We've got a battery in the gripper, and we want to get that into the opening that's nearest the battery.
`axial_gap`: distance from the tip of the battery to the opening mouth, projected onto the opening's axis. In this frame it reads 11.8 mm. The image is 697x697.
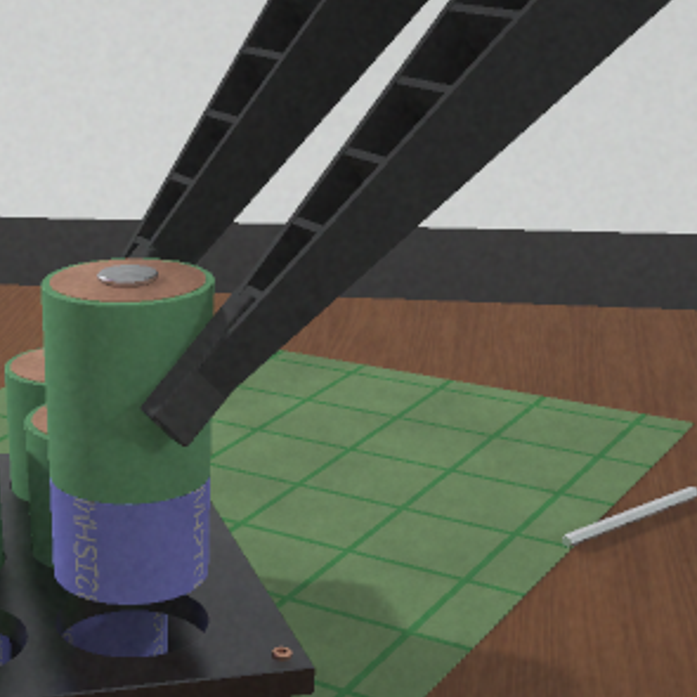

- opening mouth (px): [131, 619]
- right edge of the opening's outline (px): [208, 618]
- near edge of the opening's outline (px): [132, 657]
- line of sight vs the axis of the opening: 62 degrees
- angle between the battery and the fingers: 46 degrees
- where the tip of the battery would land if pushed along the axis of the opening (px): [131, 619]
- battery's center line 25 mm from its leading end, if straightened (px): [129, 459]
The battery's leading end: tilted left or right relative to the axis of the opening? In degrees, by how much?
0 degrees
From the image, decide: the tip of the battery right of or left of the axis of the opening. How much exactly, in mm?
0.0 mm
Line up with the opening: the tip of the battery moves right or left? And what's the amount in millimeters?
0.0 mm
